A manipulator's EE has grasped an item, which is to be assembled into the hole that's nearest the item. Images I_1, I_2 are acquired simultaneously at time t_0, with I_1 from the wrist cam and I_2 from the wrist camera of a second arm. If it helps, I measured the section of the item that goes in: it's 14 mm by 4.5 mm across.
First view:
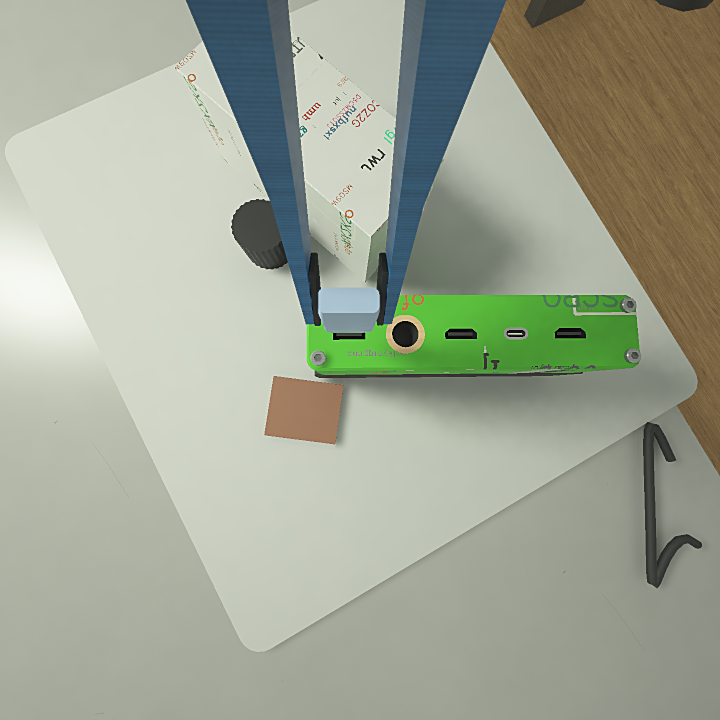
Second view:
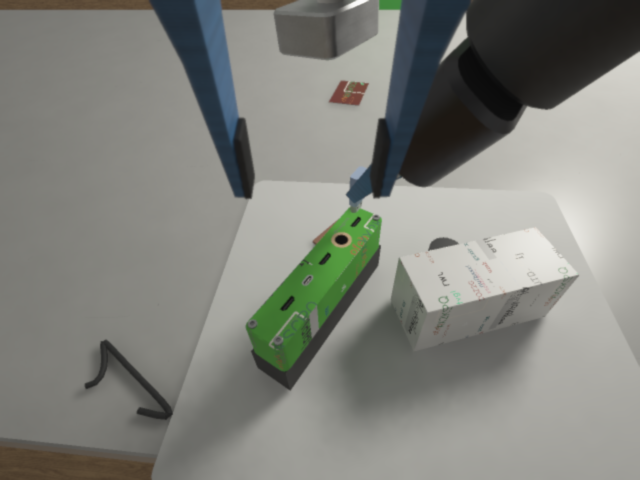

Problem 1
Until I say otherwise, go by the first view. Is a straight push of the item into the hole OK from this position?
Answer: Yes. It's lined up and straight, so slide it straight in.
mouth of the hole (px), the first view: (349, 334)
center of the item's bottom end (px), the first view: (348, 327)
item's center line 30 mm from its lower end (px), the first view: (348, 307)
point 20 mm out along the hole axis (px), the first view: (349, 325)
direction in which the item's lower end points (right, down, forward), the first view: [-0.03, 0.09, 1.00]
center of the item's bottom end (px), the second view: (356, 208)
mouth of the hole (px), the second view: (356, 222)
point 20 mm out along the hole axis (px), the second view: (357, 205)
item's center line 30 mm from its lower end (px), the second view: (358, 180)
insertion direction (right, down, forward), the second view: [0.03, 0.67, 0.74]
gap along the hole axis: 16.6 mm
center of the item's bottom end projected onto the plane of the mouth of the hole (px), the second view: (356, 222)
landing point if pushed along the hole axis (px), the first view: (349, 334)

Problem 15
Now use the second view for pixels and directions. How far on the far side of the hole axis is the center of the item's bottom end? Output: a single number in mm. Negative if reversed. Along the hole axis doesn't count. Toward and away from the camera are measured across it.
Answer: 0.1
